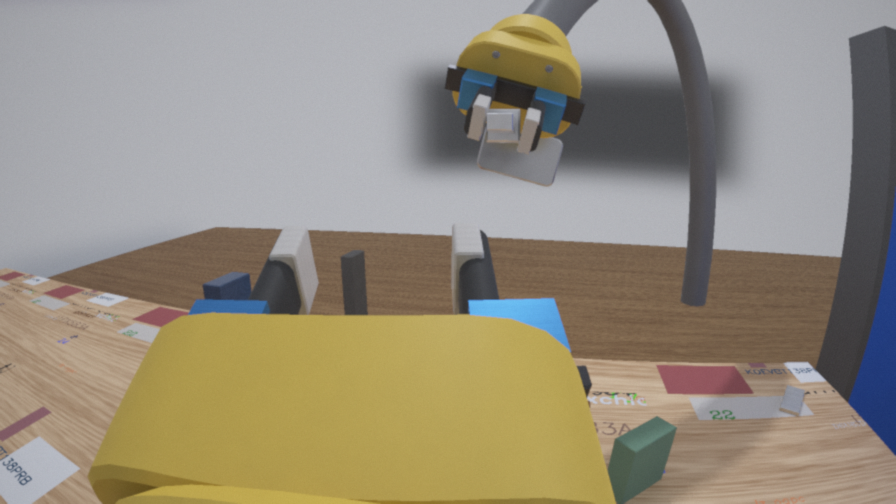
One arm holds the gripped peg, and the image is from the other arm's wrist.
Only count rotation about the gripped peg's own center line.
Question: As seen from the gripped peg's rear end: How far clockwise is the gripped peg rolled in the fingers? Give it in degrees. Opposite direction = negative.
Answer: +15
